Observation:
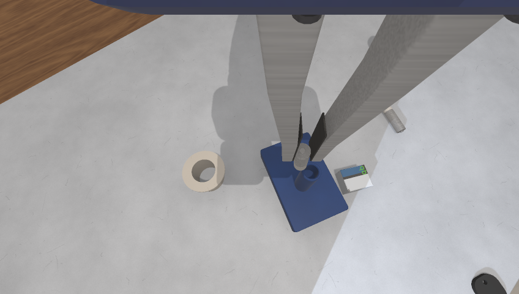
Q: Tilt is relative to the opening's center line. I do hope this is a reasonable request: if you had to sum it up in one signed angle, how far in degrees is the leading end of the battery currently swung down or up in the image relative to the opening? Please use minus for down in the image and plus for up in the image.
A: +6.7°
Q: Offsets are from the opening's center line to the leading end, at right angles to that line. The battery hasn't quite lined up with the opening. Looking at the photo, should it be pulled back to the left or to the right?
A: It should be pulled back to the right.
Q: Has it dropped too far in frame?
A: No
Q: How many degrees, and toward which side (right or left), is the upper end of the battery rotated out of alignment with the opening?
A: 7.3° to the left
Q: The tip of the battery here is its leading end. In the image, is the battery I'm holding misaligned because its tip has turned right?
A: Yes
